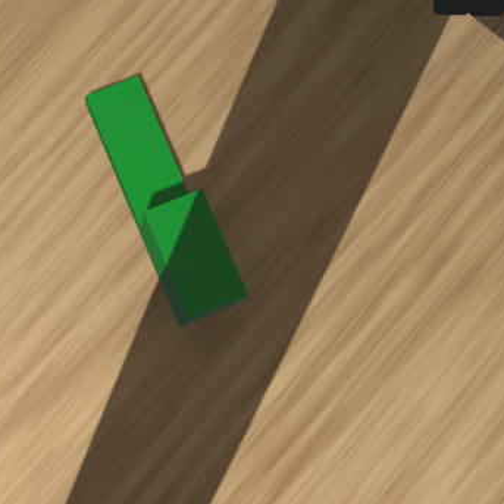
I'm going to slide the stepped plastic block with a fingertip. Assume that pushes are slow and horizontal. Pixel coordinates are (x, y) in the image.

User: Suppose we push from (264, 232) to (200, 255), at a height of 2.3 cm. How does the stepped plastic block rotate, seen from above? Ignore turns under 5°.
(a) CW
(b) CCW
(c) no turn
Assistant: a
